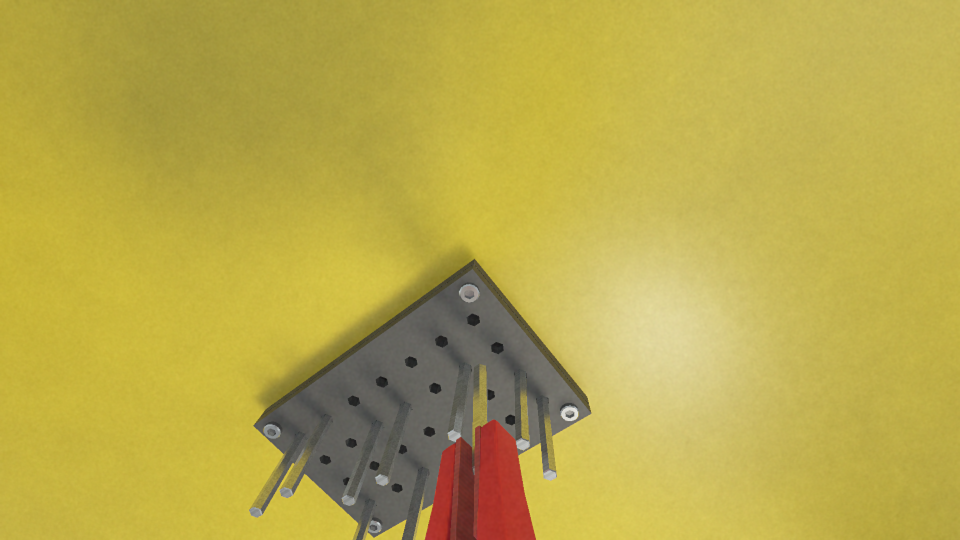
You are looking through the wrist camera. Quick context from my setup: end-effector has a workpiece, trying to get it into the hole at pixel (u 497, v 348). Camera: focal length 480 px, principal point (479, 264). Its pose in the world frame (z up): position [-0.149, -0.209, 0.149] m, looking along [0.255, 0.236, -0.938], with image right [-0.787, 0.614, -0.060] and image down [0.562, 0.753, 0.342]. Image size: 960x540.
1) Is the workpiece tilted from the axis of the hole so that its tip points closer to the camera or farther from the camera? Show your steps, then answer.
Tip at (480, 369)
20 mm back along its center line: (480, 414)
If it were straight, that would be at (475, 411)
The difference has a component of 3.1 px farther from the camera
At about 3.19 px/mm, that's 3.1 / 3.19 = 1.0 mm
Its tail end leans asin(1.0 / 20) = 3° that way, so its tip points closer to the camera
Answer: closer
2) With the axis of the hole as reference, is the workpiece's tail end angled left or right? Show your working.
Tip at (480, 369)
20 mm back along its center line: (480, 414)
If it were straight, that would be at (475, 411)
The difference has a component of 4.8 px right
At about 3.83 px/mm, that's 4.8 / 3.83 = 1.3 mm
Its tail end leans asin(1.3 / 20) = 4° that way, so its tip points left
Answer: right
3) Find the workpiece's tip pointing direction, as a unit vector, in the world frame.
[0.02, -0.08, -1.00]
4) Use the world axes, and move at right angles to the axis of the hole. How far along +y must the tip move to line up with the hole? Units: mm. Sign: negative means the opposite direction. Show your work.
Move right ≈ 4.7 mm, along [-0.75, 0.66, 0.00]
Move farther from the camera ≈ 1.3 mm, along [0.66, 0.75, 0.00]
y: 4.7 × 0.66 + 1.3 × 0.75 = 4.1 mm
Answer: 4.1
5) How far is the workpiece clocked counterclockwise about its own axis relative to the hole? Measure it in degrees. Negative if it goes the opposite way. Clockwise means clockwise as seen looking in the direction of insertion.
0
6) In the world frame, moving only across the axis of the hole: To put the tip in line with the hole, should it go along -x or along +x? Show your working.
Move right ≈ 4.7 mm, along [-0.75, 0.66, 0.00]
Move farther from the camera ≈ 1.3 mm, along [0.66, 0.75, 0.00]
x: 4.7 × -0.75 + 1.3 × 0.66 = -2.7 mm
Answer: -x
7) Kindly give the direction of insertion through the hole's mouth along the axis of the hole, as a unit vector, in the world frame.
[0.00, 0.00, -1.00]
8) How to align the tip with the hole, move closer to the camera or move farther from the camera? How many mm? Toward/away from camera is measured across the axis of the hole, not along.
farther, 1.3 mm
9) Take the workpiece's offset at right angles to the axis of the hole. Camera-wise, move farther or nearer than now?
Farther
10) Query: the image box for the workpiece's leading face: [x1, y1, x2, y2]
[473, 363, 486, 374]
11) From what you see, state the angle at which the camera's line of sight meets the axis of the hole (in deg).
30 deg
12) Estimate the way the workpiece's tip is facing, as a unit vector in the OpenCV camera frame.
[0.00, -0.39, 0.92]
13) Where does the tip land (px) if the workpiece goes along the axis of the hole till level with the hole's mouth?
(483, 343)
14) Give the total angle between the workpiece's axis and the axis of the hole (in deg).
5 deg
